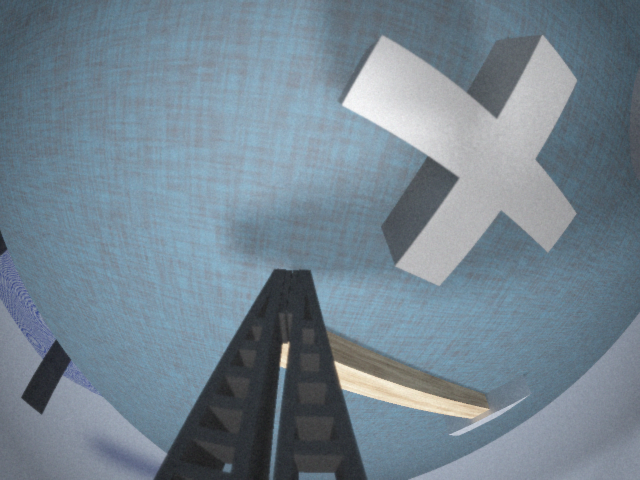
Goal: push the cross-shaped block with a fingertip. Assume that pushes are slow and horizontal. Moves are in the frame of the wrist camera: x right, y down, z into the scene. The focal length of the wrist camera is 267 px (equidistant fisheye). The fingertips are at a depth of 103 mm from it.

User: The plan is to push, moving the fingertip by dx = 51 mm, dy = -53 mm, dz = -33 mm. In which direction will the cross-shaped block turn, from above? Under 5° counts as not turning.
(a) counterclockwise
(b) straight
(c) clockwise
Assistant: c
